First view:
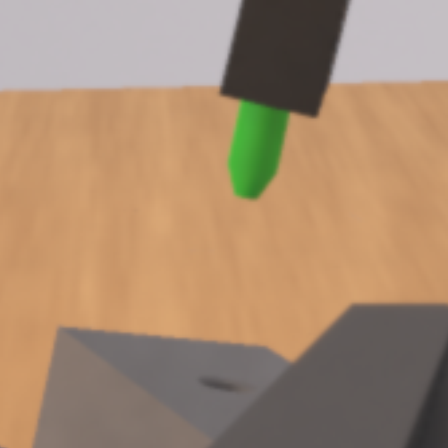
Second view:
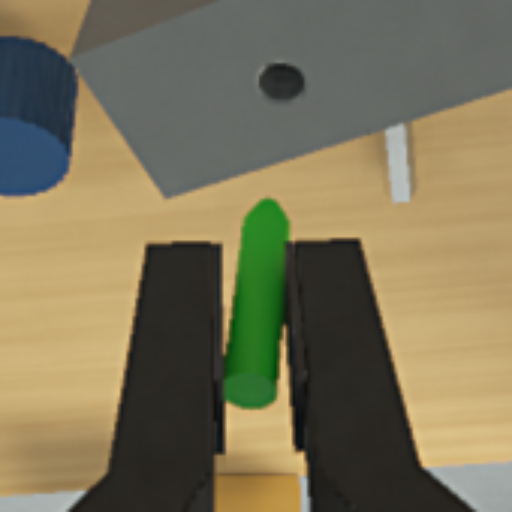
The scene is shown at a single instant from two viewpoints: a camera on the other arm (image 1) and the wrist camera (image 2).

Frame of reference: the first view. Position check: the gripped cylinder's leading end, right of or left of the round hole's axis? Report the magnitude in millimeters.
left, 2.4 mm

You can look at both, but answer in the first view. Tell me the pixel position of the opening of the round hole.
[228, 384]

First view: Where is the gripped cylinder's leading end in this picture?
[246, 197]

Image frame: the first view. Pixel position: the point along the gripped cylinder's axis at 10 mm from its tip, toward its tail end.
[264, 111]

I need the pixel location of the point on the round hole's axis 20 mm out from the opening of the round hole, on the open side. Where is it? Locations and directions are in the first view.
[264, 214]

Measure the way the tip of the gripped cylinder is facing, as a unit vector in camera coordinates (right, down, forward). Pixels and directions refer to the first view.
[-0.21, 0.98, 0.02]

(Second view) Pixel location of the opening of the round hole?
[281, 84]

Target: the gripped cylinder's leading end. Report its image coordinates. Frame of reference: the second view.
[268, 206]

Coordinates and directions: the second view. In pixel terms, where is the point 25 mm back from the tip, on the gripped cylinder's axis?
[251, 369]

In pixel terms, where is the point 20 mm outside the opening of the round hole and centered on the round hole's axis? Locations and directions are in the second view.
[271, 182]

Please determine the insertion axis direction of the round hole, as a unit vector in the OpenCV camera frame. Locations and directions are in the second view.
[0.09, -0.65, 0.76]

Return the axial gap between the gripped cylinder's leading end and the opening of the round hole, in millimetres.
21.5 mm

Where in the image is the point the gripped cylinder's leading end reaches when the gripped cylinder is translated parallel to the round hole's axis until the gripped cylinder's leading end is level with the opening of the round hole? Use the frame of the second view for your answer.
[279, 99]

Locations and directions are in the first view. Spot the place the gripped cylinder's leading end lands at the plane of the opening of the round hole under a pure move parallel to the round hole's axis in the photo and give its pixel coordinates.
[207, 380]

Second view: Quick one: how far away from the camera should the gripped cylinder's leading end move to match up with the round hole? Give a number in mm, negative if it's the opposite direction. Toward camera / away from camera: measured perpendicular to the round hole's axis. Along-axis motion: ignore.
-2.4

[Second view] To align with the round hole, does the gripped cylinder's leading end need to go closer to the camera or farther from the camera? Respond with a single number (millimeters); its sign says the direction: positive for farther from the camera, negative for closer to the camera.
-2.4
